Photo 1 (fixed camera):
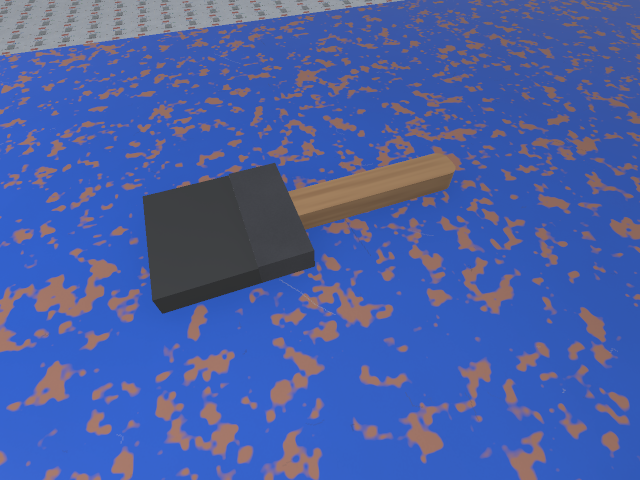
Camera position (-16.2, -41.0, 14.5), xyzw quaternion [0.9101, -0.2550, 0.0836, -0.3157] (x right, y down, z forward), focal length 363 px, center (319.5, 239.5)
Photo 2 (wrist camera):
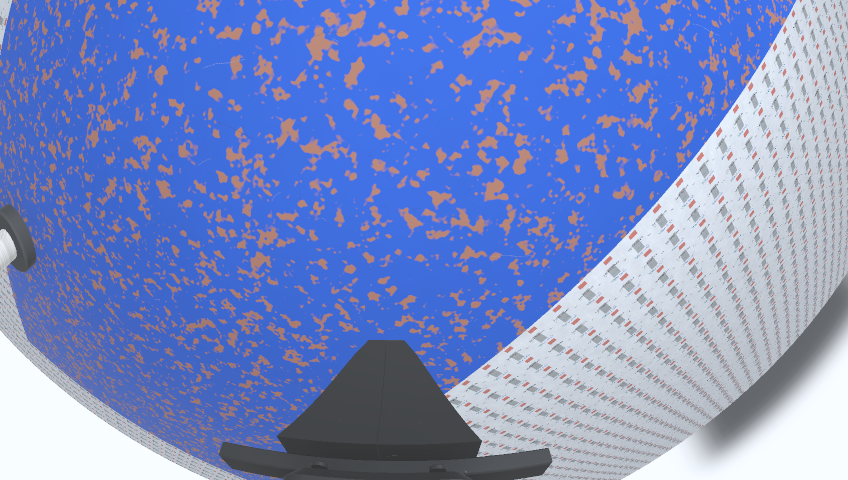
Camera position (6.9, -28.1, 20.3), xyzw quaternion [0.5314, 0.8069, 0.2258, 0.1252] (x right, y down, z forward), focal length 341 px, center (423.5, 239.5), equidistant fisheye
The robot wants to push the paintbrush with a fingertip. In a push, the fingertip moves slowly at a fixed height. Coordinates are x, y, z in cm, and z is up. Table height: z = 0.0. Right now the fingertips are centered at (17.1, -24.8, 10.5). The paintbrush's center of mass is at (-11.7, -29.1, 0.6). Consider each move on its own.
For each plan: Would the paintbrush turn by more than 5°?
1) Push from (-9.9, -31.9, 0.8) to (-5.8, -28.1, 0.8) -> Yes
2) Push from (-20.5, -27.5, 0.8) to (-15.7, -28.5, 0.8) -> No
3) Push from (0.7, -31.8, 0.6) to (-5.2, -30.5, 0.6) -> No
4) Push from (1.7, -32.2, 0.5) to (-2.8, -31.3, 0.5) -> No
